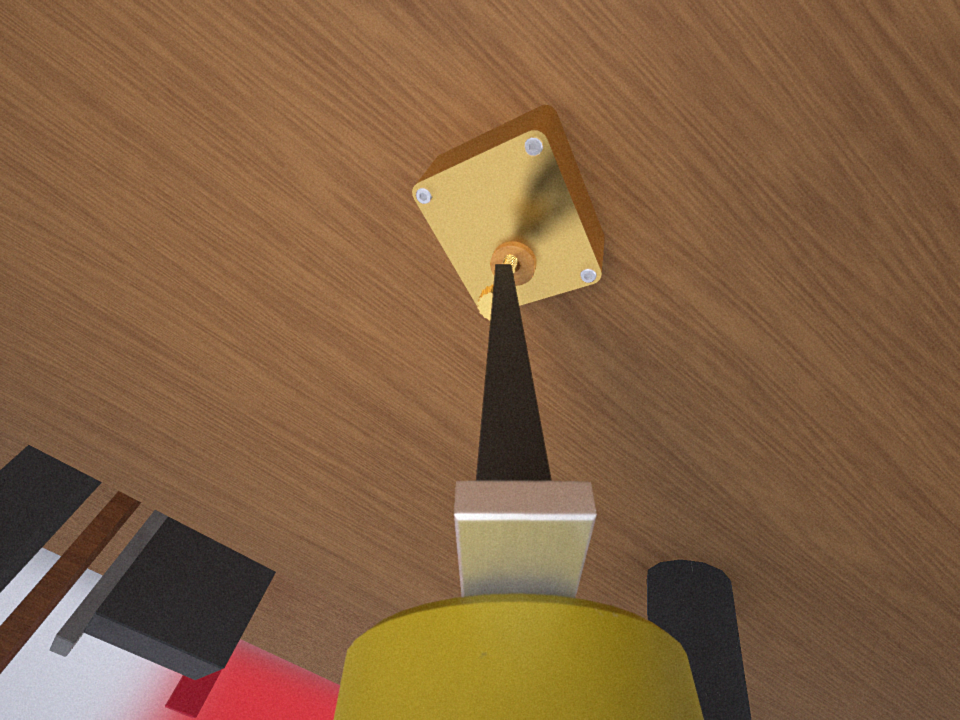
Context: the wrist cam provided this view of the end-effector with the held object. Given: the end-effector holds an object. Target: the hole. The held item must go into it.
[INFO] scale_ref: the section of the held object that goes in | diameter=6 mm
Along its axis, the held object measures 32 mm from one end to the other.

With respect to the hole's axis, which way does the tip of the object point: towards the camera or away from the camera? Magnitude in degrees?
Unclear from this view: probably between 14 deg towards and 18 deg away. I'd look again from closer, or from another side.
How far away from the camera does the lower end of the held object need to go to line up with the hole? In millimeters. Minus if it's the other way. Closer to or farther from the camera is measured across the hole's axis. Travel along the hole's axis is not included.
7
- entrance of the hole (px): [512, 266]
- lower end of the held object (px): [510, 260]
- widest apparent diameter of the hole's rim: 15 px
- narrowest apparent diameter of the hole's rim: 13 px
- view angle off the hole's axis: 33 deg
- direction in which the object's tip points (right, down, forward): [0.22, -0.69, 0.69]
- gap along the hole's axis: 7 mm
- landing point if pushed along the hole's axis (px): [513, 252]
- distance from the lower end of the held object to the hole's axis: 7 mm
